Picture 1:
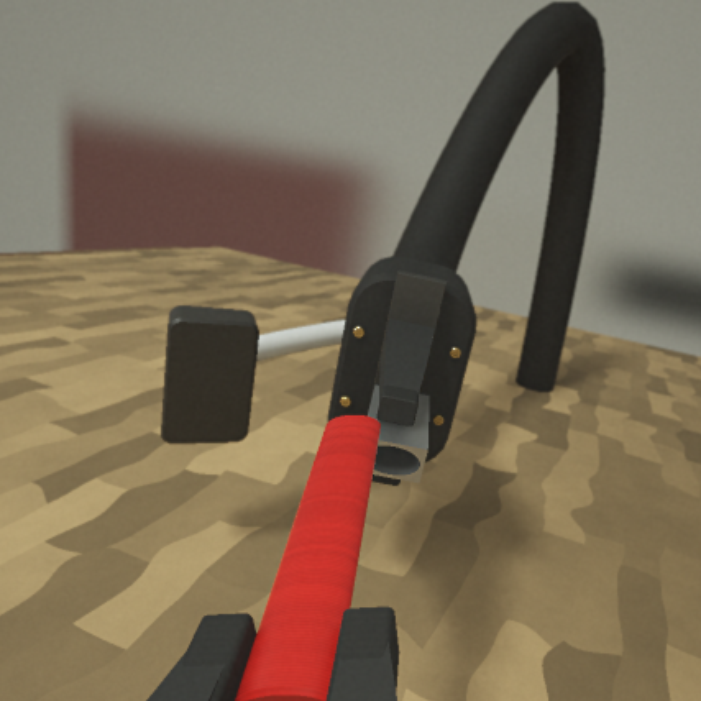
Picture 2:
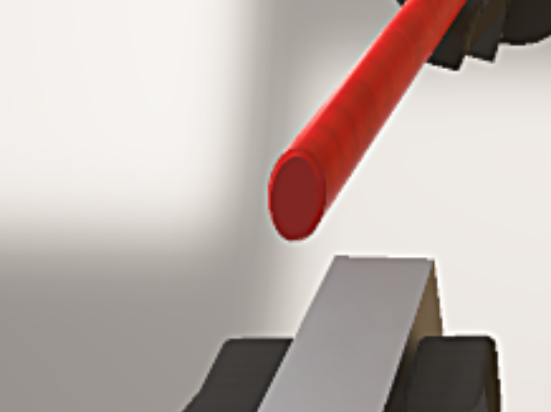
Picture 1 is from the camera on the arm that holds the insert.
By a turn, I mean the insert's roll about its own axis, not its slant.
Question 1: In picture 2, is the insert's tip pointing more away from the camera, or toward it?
toward
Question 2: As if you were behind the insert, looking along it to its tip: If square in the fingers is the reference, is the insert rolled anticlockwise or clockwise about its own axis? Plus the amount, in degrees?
0°
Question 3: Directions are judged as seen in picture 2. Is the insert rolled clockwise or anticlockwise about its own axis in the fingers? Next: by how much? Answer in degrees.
0°
